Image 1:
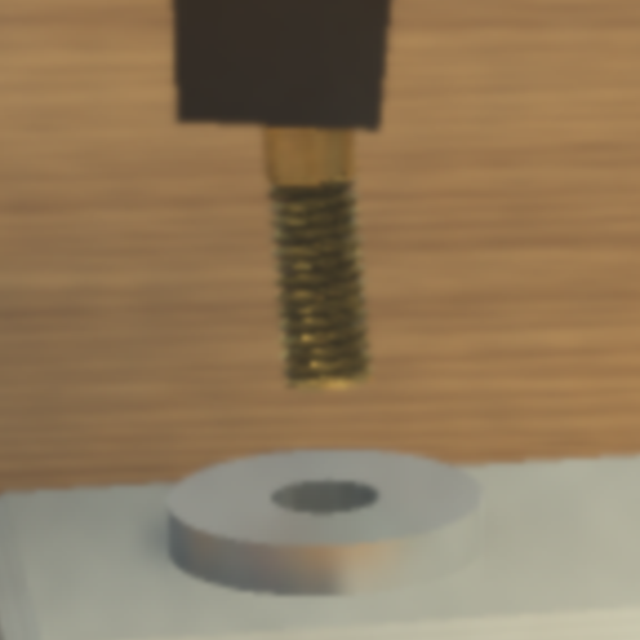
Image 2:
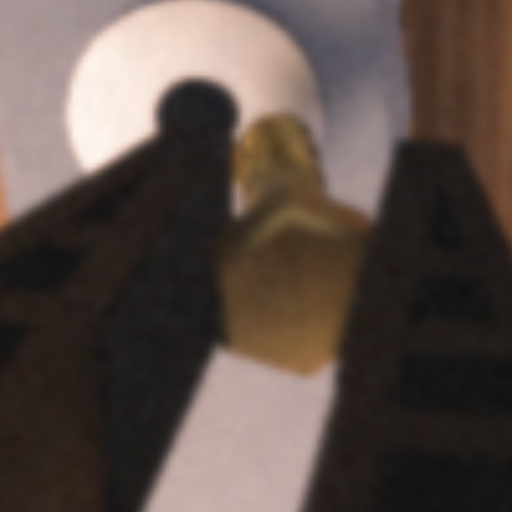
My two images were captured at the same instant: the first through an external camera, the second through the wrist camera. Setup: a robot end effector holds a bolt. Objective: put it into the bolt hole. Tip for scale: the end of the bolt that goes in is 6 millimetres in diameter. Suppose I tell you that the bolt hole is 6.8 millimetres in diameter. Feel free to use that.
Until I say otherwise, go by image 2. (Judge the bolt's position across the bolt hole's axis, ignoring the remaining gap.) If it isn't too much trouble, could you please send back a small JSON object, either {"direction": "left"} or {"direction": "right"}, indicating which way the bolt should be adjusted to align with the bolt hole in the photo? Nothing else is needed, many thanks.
{"direction": "left"}
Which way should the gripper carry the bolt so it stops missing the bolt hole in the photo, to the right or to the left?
It should carry it to the left.
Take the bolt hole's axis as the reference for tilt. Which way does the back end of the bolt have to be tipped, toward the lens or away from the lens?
Away from the lens
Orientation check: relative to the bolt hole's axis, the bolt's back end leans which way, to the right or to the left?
Right
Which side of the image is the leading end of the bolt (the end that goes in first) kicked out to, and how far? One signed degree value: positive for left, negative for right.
6°
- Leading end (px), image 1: [328, 381]
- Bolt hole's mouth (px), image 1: [325, 496]
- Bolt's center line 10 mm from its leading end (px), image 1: [315, 229]
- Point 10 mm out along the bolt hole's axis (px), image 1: [322, 346]
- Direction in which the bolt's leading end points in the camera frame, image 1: [0.05, 0.98, 0.19]
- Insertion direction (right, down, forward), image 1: [-0.03, 0.95, 0.30]
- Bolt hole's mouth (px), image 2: [197, 116]
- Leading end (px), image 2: [276, 147]
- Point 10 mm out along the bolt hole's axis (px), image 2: [178, 164]
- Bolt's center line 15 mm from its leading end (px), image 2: [287, 217]
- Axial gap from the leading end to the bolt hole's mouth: 0.0056 m
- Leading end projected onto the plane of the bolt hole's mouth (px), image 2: [282, 122]
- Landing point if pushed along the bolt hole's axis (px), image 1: [330, 464]
